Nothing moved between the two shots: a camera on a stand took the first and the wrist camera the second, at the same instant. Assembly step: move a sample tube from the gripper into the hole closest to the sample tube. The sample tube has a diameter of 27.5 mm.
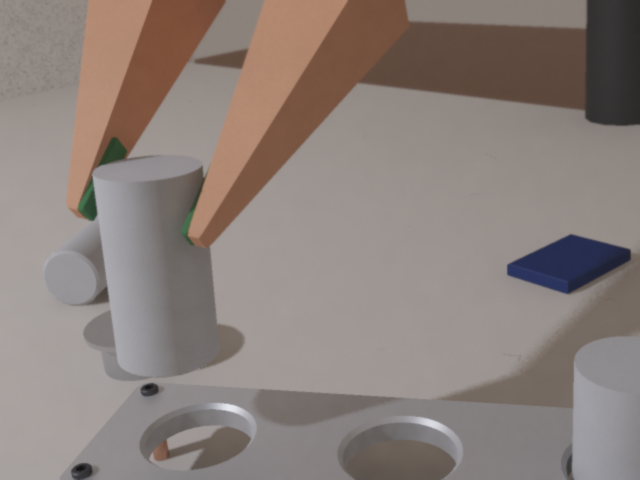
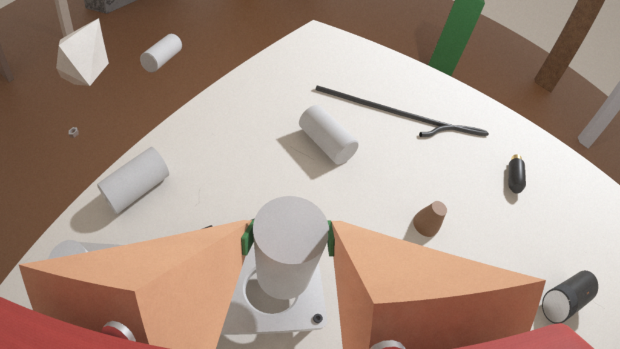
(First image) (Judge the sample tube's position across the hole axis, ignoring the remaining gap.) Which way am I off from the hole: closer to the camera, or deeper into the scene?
Deeper into the scene.
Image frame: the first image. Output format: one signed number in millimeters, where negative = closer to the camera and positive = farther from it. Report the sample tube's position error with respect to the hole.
2.9
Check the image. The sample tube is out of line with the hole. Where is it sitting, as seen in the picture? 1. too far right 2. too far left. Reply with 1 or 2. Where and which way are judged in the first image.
2
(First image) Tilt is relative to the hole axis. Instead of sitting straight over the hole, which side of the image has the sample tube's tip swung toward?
Left
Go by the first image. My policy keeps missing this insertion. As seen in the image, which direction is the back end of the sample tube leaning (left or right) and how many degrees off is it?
Right, 3 degrees
